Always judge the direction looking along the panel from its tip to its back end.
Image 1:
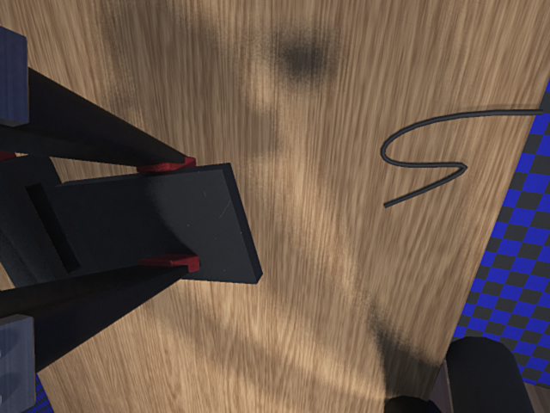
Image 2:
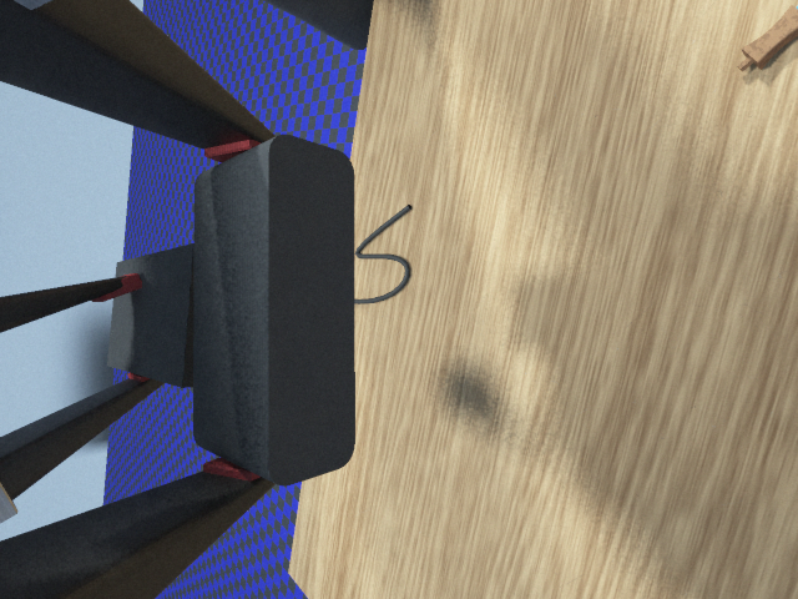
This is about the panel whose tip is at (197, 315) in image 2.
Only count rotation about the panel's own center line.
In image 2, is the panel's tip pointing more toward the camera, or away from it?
toward
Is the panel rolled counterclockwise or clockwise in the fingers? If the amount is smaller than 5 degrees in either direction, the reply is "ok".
clockwise
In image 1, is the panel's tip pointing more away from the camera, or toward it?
away
